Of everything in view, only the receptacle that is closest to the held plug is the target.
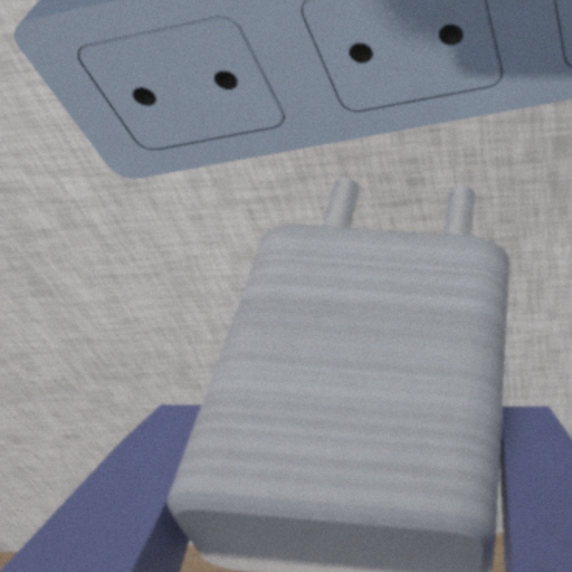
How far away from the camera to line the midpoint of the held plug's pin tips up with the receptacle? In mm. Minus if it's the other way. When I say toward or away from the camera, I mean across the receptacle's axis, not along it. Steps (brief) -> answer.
Tip at (404,188), receptacle at (405,44)
Gap along the axis ≈ 40.9 mm
Pushed straight in, it lands at (416,51)
Its miss has a component of 5.6 px farther from the camera
Scale that way ≈ 4.17 px/mm
Offset = 5.6 / 4.17 = 1.3 mm
Final answer: -1.3

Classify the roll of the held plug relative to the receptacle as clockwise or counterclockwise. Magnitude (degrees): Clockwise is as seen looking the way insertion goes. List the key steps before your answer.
Across its tip, its midline runs from (335,184) to (475,193)
Matched to the receptacle, that would run from (339,195) to (473,181)
So it's rolled about 14° clockwise
Final answer: 14° clockwise

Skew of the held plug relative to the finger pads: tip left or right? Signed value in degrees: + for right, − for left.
5

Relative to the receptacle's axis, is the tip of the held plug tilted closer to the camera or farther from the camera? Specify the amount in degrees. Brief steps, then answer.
Tip at (404,188)
50 mm back along its center line: (345,495)
If it were straight, that would be at (379,489)
The difference has a component of 9.1 px farther from the camera
At about 3.83 px/mm, that's 9.1 / 3.83 = 2.4 mm
Its tail end leans asin(2.4 / 50) = 3° that way, so its tip points closer to the camera
Final answer: 3° closer

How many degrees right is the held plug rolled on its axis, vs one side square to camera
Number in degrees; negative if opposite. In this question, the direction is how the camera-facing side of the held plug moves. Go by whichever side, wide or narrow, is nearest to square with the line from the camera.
-10

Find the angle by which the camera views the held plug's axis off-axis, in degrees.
47
